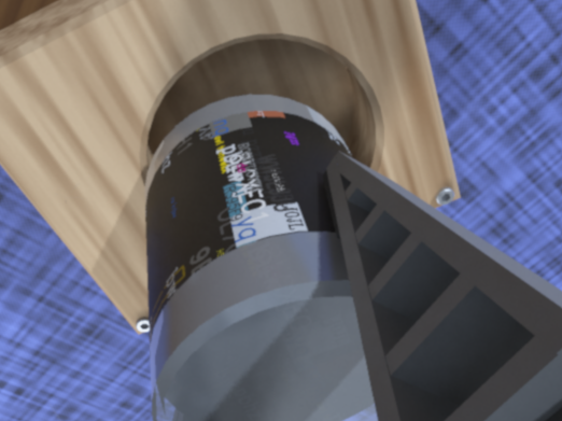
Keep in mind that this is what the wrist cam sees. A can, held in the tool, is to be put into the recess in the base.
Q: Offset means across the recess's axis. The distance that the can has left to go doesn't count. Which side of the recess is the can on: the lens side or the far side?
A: the far side
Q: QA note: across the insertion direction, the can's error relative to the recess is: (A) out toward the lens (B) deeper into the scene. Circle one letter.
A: B
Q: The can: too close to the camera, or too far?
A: Too far
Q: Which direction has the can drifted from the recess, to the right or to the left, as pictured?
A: It has drifted to the left.
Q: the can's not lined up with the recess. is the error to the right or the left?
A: to the left
